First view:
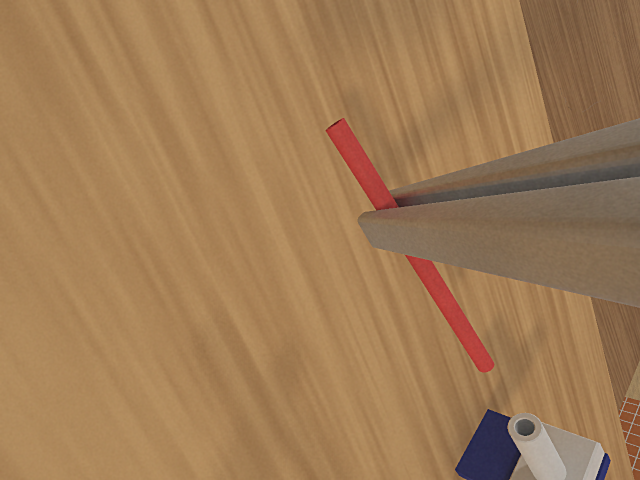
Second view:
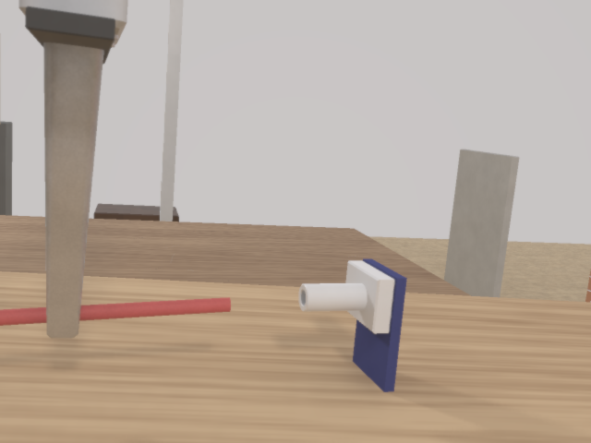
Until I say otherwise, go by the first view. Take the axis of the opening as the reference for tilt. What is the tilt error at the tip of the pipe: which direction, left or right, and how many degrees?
Right, 1.9°
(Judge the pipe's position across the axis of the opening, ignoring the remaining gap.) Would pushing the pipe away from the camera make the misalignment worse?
Yes
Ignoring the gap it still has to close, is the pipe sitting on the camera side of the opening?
No
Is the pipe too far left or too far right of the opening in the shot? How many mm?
Left, 1 mm
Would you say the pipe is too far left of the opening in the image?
Yes
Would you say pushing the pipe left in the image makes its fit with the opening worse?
Yes
